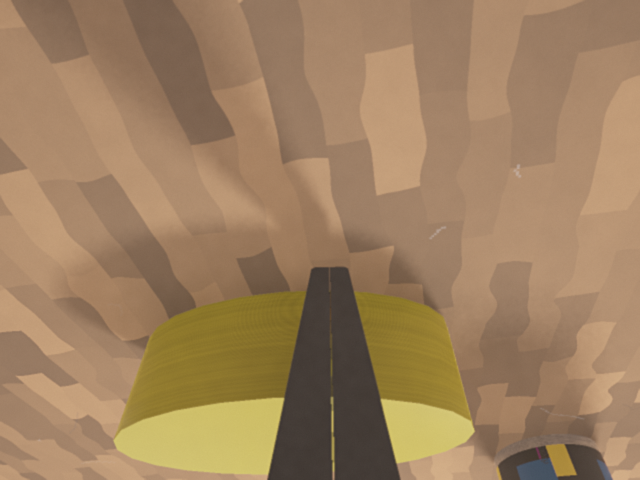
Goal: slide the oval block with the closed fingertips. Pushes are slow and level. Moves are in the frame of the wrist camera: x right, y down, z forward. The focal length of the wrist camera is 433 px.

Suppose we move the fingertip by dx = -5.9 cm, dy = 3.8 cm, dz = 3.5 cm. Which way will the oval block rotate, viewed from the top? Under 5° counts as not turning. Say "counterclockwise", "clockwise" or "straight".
counterclockwise

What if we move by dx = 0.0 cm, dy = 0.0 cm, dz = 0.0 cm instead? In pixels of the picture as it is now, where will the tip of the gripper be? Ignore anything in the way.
[329, 273]
